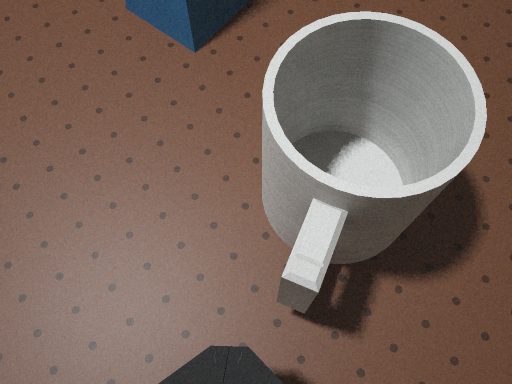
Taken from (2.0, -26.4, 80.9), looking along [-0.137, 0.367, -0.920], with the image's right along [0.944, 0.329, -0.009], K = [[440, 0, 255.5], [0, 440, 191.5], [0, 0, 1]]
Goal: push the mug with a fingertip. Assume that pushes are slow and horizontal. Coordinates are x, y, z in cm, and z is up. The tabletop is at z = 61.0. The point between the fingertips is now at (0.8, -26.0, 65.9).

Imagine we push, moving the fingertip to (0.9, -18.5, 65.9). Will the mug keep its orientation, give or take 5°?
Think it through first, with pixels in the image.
The push goes from (229, 354) to (300, 157).
In the image, it goes mostly up.
The center of mass is at (342, 172). Projected to the push's height, it's at (349, 155).
The push's line passes left of the center of mass.
Pushing up, left of the center of mass, turns it clockwise.
Answer: No

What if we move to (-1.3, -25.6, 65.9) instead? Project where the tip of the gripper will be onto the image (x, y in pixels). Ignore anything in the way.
(176, 319)

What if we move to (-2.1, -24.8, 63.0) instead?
(176, 302)
